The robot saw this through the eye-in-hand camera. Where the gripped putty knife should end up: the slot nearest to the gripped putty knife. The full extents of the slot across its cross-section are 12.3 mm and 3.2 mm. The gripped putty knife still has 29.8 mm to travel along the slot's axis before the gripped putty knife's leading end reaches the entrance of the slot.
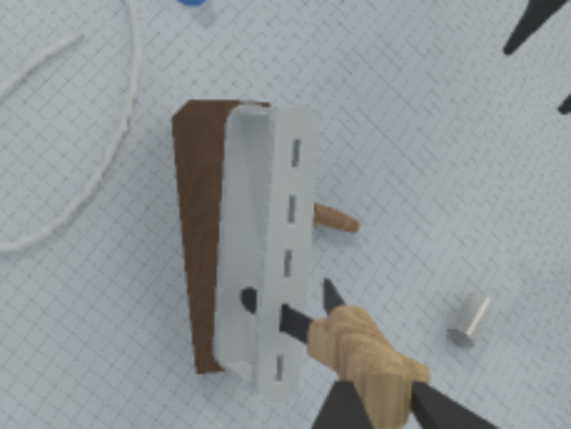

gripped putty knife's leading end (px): [324, 289]
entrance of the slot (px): [288, 264]
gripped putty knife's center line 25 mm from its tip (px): [330, 301]
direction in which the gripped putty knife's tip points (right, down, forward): [-0.03, -0.22, 0.98]
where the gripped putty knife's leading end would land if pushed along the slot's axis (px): [288, 273]
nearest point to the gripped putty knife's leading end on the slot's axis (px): [324, 279]
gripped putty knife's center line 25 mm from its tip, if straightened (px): [359, 304]
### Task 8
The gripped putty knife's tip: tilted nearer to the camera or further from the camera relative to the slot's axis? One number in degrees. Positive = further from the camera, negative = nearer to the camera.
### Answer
26
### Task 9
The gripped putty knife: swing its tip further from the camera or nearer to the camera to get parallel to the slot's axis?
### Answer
nearer
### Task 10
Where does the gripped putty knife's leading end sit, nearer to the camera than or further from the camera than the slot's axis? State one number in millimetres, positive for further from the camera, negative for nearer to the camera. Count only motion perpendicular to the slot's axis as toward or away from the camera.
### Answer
1.8
